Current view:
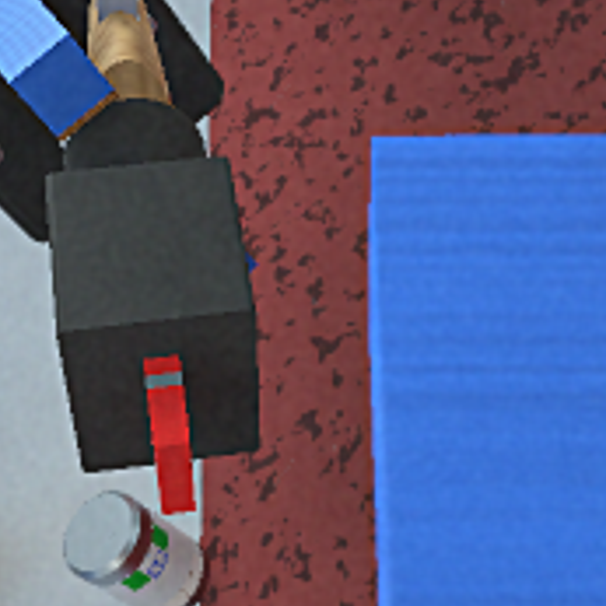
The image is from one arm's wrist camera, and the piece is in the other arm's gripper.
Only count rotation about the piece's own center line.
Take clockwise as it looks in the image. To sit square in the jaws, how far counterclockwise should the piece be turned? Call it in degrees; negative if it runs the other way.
26
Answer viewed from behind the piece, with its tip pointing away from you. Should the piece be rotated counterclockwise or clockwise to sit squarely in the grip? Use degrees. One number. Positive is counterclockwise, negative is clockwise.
-26
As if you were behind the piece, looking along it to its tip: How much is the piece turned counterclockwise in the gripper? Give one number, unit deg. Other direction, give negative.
26
